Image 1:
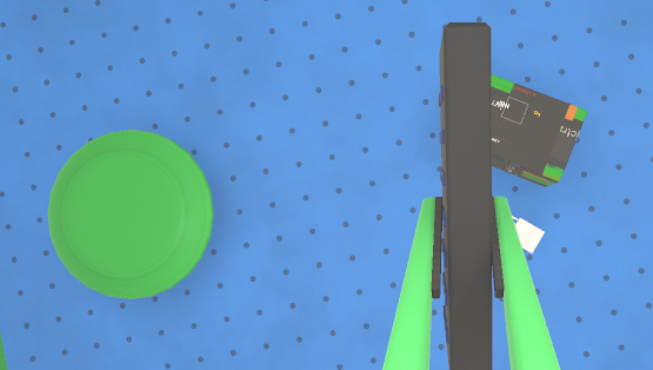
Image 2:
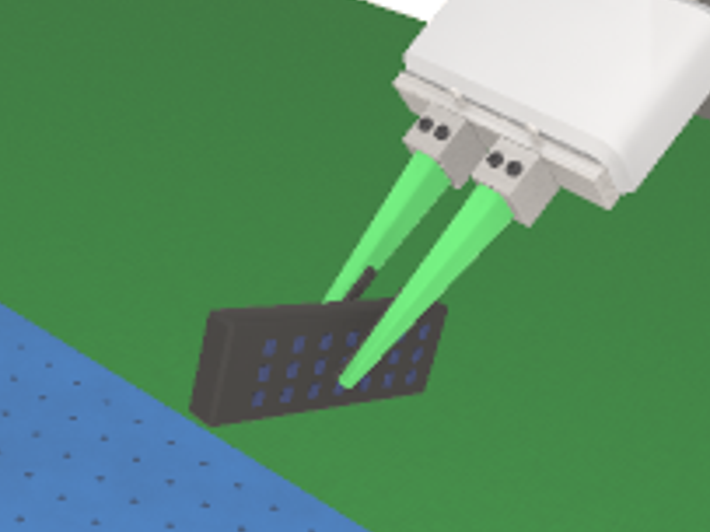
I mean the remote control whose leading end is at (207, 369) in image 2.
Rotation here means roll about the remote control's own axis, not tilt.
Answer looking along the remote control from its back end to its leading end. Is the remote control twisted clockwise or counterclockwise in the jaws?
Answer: Clockwise
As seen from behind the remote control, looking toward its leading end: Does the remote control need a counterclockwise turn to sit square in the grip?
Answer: Yes
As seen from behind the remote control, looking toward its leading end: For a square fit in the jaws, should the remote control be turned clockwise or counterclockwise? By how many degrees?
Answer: 4 degrees counterclockwise
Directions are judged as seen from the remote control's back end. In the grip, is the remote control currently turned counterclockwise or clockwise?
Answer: Clockwise
